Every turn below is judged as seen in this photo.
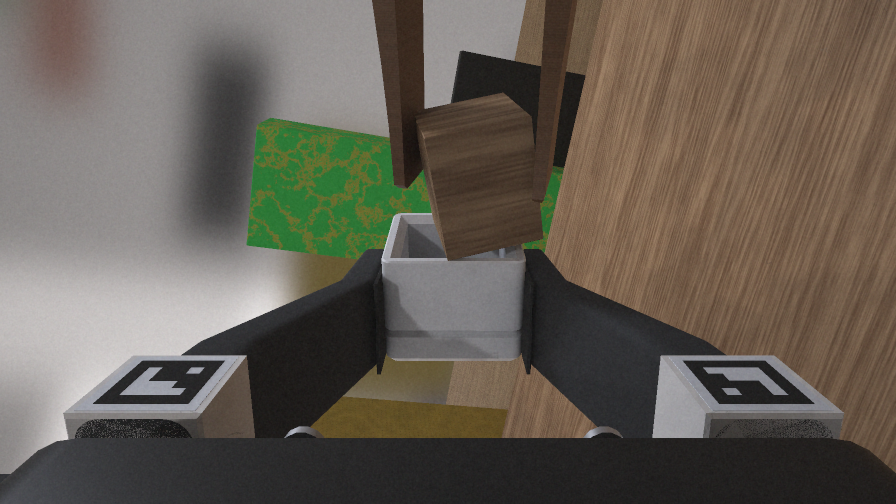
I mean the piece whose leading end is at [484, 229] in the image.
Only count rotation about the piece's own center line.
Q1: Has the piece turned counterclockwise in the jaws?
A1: Yes

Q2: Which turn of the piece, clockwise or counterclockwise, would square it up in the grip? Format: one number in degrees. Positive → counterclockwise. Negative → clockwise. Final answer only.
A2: -25
